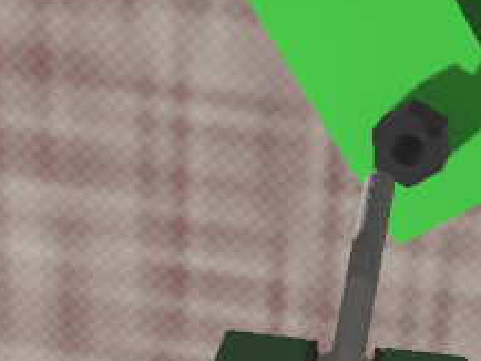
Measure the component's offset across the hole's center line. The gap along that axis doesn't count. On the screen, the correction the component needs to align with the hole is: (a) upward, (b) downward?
(a) upward
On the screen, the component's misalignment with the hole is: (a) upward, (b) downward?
(b) downward
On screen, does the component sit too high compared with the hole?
No
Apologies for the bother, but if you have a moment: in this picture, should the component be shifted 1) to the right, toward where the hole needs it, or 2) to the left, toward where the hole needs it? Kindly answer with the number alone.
1
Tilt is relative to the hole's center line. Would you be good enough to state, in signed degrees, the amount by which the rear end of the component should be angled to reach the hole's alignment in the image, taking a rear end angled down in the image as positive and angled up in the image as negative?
-28°
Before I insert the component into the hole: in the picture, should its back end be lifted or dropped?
Lifted
